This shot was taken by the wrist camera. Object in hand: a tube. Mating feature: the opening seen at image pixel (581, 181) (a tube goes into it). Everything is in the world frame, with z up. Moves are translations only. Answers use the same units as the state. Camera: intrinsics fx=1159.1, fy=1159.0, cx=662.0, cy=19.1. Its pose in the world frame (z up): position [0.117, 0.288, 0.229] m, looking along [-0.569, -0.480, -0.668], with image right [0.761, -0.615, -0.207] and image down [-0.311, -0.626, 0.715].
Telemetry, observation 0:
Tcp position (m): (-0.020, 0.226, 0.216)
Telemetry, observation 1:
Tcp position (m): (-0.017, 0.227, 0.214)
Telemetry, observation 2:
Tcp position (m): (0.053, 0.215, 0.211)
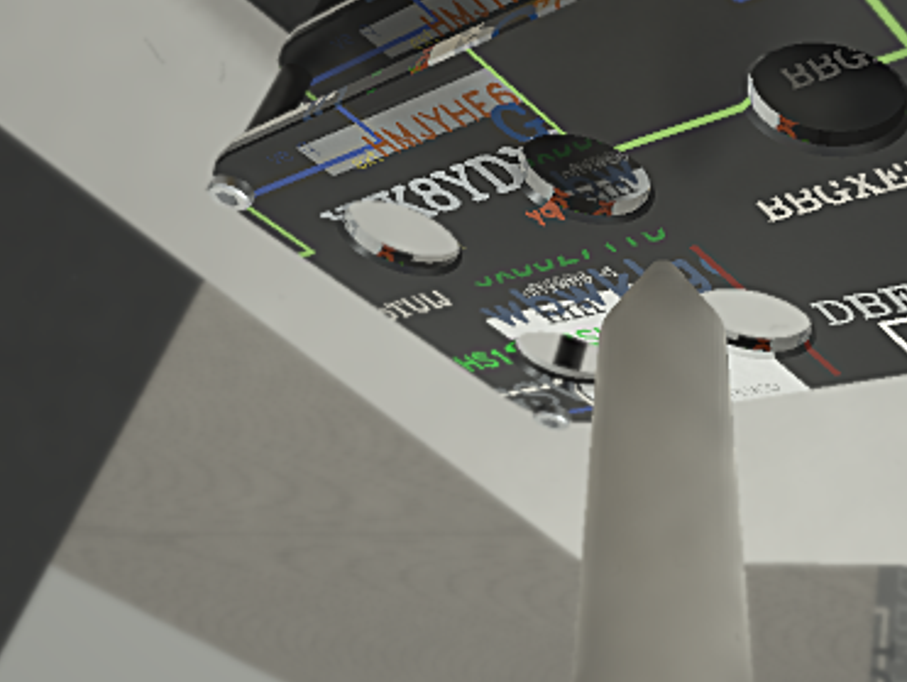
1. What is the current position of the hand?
(0.053, 0.215, 0.211)

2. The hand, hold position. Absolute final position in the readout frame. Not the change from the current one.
(0.053, 0.215, 0.211)

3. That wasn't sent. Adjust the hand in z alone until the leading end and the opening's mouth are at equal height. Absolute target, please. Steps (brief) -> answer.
Now at (0.053, 0.215, 0.211)
Move by (0.000, 0.000, -0.008)
x: 0.053 + 0.000 = 0.053
y: 0.215 + 0.000 = 0.215
z: 0.211 - 0.008 = 0.203
So: (0.053, 0.215, 0.203)
